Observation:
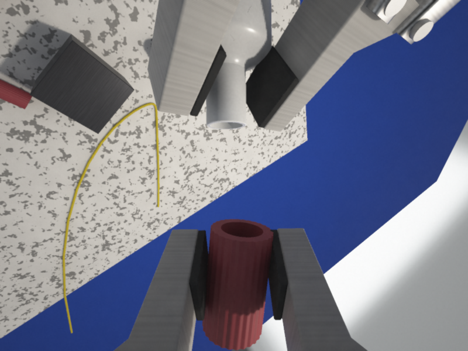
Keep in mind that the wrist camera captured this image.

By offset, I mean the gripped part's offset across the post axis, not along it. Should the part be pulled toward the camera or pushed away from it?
pushed

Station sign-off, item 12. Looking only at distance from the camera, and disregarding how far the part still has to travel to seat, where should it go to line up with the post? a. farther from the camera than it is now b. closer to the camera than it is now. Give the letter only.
a

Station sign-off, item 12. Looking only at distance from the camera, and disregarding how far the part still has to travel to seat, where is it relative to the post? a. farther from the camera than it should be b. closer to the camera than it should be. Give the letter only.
b

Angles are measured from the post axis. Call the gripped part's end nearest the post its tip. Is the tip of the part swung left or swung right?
It's swung right.

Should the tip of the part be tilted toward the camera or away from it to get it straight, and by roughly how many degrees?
Away from the camera, 7°

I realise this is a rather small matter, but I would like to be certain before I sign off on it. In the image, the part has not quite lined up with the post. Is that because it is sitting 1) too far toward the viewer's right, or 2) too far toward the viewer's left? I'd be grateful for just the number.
1

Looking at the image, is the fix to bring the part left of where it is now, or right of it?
The fix is to bring it left.

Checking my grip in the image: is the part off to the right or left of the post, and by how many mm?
Right, 4.1 mm
